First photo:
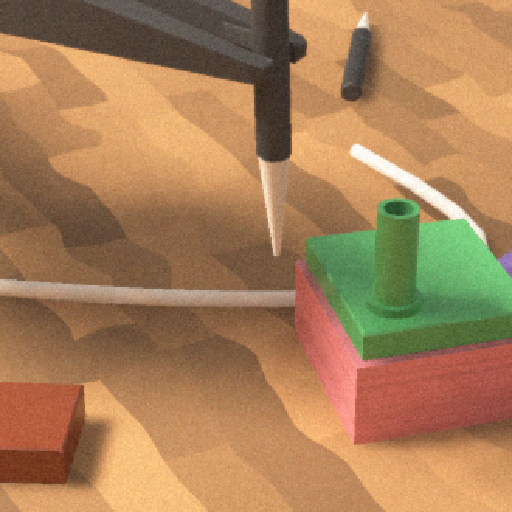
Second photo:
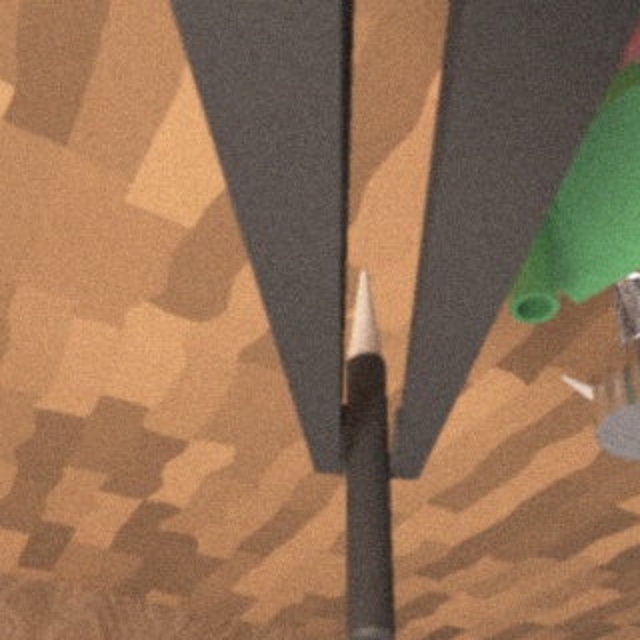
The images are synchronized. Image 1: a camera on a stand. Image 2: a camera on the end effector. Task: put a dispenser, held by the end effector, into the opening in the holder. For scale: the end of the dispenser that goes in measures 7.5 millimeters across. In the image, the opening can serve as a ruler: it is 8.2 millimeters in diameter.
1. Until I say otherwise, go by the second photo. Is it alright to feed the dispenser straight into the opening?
No. Tilt the dispenser's back end 3 degrees left and 4 degrees away from the camera, pivoting on its tip. Move the dispenser 39.1 mm right and 15.9 mm away from the camera. Then push it straight in.
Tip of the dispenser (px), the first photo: (276, 254)
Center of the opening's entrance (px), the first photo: (398, 208)
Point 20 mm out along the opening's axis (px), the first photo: (402, 139)
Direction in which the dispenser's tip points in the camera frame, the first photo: [0.00, 0.89, 0.45]
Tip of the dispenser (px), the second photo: (364, 273)
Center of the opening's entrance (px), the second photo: (534, 308)
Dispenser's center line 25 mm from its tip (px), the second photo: (365, 358)
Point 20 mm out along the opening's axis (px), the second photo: (539, 377)
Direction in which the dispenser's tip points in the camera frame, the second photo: [-0.02, -0.84, 0.54]
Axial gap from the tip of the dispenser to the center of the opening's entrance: 1.2 mm
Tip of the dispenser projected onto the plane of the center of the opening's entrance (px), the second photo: (364, 268)
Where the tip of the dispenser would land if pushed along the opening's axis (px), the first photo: (276, 259)
